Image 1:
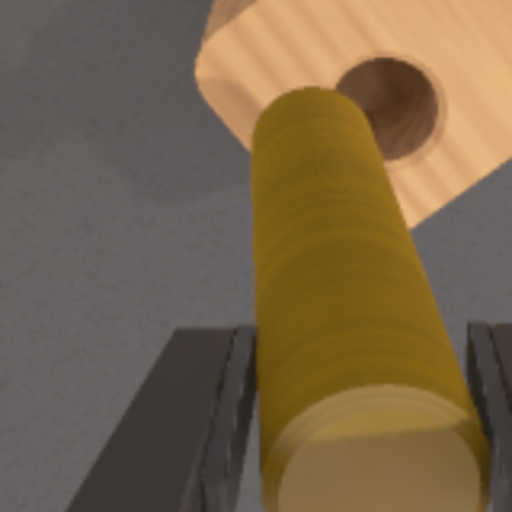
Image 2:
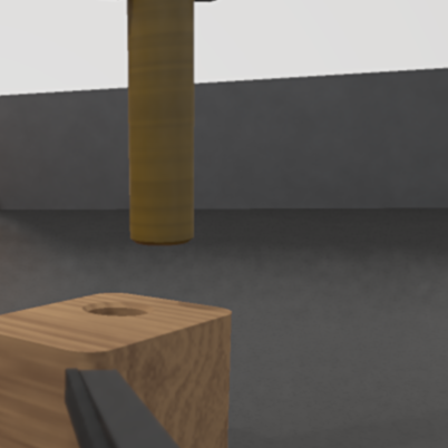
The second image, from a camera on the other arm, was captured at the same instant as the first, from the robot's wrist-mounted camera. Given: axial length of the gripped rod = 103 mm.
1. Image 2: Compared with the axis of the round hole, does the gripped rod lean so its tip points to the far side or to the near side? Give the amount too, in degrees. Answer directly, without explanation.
far side, 3 deg
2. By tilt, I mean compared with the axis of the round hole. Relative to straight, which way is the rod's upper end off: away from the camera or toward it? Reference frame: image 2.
Its upper end is off toward the camera.
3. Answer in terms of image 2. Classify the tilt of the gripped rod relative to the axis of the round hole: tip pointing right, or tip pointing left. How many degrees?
right, 1 deg
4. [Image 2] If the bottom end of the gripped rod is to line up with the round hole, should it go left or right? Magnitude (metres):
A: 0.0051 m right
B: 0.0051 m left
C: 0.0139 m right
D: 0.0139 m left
D
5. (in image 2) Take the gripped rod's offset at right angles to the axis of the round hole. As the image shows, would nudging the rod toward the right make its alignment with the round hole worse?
Yes
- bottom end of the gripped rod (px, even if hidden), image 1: (311, 143)
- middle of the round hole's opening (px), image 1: (384, 113)
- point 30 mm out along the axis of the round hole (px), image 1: (398, 171)
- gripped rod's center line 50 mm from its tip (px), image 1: (333, 258)
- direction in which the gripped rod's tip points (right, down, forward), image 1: [-0.07, -0.30, 0.95]
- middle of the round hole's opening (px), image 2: (117, 308)
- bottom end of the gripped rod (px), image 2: (161, 241)
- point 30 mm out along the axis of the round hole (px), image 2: (118, 220)
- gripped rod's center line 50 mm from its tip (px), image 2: (160, 86)
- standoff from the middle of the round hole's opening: 0.0227 m
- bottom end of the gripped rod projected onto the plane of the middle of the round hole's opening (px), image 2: (160, 308)
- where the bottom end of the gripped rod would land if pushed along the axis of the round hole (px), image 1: (309, 102)
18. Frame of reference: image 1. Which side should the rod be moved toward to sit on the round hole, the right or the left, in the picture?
right
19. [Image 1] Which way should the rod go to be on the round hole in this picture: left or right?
right
